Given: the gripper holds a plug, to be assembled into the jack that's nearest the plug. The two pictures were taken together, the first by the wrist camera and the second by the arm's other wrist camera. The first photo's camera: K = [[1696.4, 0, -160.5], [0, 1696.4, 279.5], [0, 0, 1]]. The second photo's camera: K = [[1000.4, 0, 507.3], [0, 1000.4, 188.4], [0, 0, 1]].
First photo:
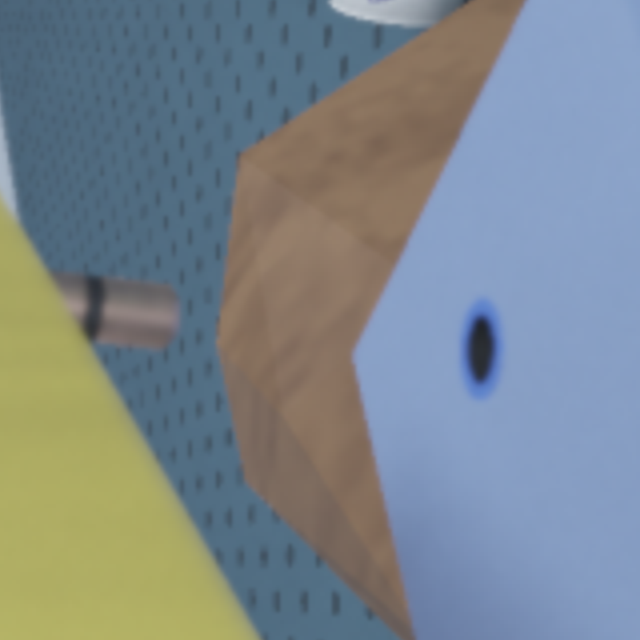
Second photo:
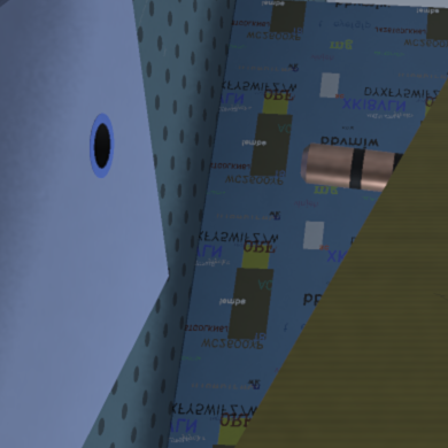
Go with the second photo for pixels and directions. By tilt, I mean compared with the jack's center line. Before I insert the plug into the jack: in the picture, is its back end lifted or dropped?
Dropped
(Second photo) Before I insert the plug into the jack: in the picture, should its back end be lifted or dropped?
Lifted
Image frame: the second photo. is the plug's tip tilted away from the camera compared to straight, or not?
no
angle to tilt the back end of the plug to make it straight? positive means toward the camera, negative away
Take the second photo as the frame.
+4°
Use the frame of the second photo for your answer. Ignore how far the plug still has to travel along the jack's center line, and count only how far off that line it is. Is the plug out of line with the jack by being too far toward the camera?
No
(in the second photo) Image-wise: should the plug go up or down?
Up
